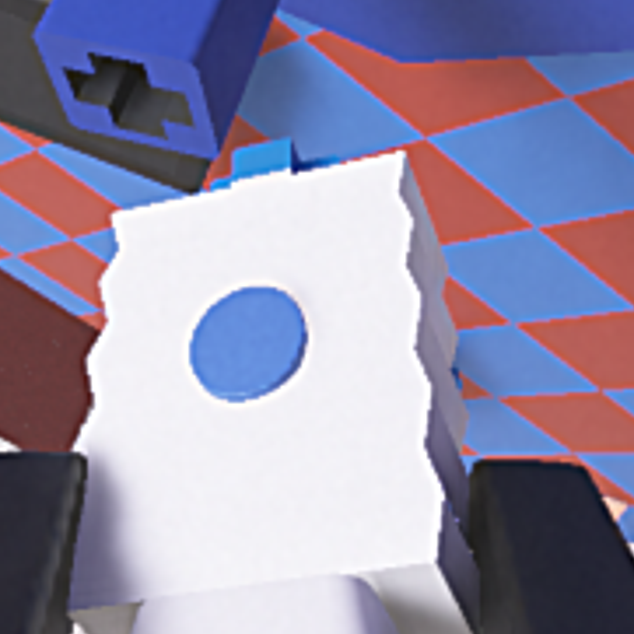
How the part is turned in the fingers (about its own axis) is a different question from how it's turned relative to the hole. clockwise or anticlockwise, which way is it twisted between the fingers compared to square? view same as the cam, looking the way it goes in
anticlockwise
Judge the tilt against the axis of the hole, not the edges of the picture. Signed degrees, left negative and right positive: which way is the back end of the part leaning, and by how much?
+13°
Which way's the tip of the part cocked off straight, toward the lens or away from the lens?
Away
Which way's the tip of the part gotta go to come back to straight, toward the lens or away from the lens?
Toward
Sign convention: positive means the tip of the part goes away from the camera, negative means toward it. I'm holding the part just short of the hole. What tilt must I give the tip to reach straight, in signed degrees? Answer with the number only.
-17
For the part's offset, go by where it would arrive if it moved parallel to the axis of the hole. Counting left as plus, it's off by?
-15 mm
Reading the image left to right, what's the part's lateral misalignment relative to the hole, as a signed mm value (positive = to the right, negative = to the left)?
+15 mm
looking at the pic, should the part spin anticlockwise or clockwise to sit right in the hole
clockwise
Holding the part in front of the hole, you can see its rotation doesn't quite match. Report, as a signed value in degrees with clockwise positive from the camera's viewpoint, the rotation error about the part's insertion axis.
-14 degrees
